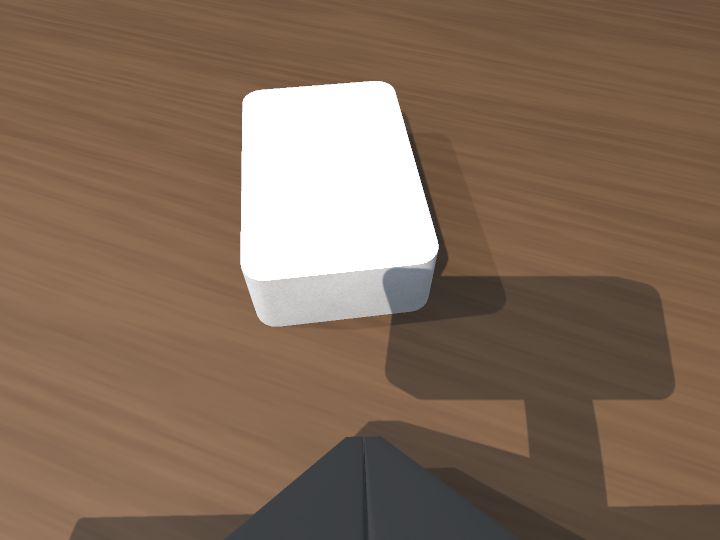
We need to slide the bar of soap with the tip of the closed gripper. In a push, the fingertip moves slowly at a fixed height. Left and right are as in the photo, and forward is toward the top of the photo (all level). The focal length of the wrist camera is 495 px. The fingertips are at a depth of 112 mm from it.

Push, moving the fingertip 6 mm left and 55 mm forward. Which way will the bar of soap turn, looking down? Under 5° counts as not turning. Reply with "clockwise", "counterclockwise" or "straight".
straight

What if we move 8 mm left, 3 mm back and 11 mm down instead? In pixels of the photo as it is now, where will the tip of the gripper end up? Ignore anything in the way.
[332, 486]
